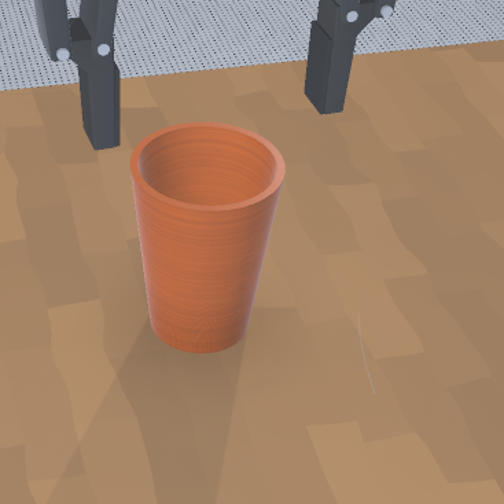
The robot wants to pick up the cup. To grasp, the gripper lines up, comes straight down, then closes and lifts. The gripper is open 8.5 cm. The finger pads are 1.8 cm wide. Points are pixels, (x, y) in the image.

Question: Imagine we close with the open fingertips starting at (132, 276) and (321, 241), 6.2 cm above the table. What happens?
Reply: It slips out as the fingers close.
